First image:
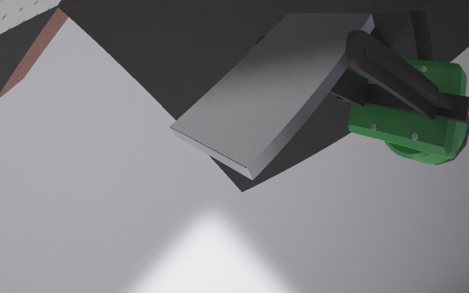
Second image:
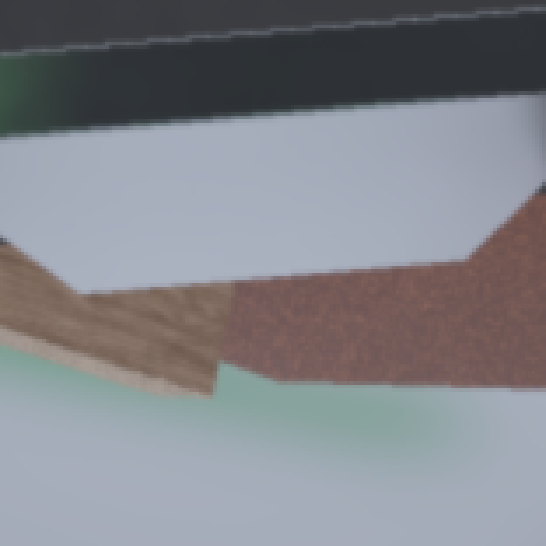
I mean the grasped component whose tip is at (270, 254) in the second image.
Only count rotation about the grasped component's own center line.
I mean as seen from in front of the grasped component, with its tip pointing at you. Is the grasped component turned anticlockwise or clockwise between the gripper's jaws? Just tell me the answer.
Clockwise

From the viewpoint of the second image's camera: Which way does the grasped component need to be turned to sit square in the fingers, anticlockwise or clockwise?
Clockwise
